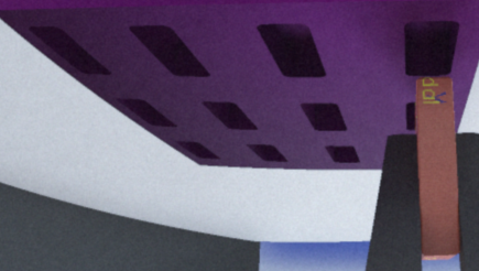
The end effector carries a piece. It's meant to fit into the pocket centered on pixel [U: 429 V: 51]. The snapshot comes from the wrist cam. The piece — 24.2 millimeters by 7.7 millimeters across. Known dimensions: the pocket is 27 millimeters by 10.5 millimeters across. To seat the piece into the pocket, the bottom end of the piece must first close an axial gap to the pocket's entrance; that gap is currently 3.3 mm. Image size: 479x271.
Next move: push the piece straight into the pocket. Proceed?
No. Shift the piece 17.4 mm nearer to the camera. Then slide it straight in.
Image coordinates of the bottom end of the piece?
(432, 95)
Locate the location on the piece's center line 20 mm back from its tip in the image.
(435, 178)
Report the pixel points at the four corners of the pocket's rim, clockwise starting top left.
(404, 21), (460, 20), (450, 75), (405, 76)
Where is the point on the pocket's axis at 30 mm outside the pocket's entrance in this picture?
(435, 195)
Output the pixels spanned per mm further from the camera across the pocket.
2.0
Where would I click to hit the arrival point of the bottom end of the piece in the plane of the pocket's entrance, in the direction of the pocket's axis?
(431, 81)
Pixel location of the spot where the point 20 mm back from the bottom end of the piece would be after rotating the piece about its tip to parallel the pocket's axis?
(435, 178)
